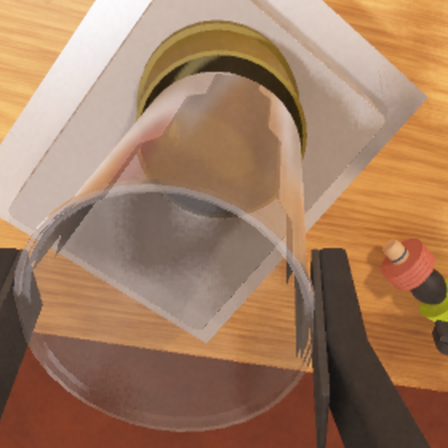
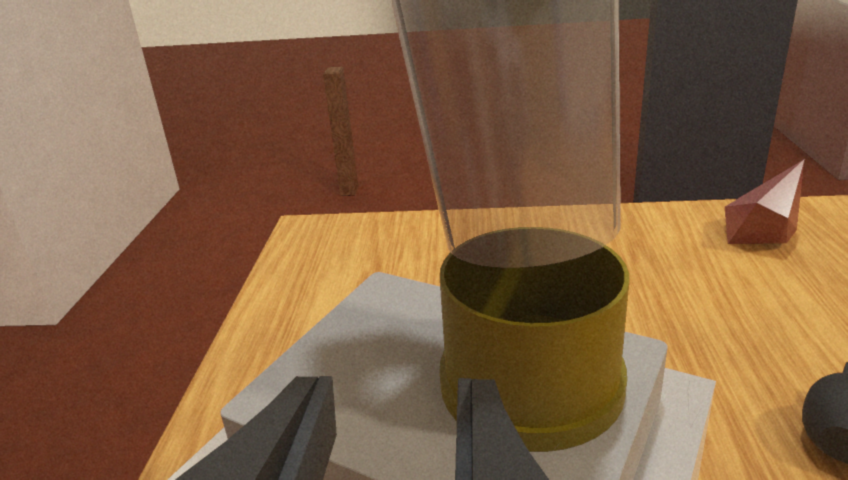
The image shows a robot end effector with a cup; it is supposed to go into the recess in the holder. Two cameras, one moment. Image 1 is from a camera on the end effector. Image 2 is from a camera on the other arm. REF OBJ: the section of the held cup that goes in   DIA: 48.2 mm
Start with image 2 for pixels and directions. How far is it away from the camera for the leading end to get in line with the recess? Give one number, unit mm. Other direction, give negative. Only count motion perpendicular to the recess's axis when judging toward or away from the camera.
-0.7

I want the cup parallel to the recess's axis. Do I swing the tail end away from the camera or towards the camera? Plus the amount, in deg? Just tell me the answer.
7° towards

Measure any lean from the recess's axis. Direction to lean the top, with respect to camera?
Toward the camera.

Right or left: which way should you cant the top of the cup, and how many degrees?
Right, 7 degrees
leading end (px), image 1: [220, 152]
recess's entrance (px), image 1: [221, 139]
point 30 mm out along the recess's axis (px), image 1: [224, 172]
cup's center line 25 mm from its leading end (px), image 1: [208, 189]
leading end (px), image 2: [531, 231]
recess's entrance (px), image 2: [532, 270]
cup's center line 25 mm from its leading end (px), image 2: [521, 144]
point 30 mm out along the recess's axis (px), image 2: [533, 174]
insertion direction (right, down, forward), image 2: [0.06, 0.88, 0.48]
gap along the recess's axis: 12.5 mm
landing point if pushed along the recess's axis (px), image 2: [531, 269]
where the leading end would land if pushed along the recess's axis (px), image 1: [219, 139]

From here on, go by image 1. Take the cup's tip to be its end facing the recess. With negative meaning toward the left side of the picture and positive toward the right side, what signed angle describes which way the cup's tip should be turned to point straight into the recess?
-9°

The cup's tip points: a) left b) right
b
